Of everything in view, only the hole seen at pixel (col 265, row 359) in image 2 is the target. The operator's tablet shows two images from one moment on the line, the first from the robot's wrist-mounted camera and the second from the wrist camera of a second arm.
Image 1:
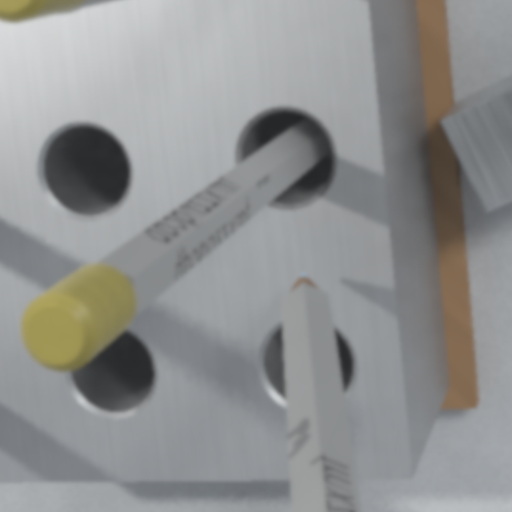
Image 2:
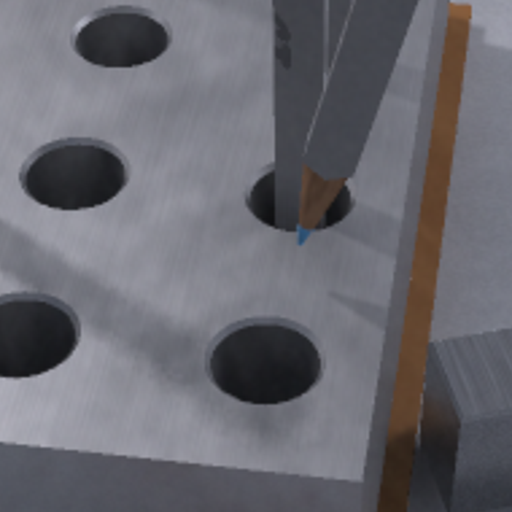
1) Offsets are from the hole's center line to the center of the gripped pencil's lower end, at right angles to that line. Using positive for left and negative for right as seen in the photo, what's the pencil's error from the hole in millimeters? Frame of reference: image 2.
-5 mm
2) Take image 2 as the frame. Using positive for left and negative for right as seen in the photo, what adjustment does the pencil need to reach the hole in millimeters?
+5 mm
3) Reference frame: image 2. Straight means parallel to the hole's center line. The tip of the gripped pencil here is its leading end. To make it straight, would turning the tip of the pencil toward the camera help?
Yes
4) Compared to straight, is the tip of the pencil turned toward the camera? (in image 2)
No
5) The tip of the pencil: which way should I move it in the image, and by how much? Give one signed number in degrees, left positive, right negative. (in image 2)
-13°
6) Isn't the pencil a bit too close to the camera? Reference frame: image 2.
No
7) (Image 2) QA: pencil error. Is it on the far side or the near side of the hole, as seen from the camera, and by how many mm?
Far side, 15 mm
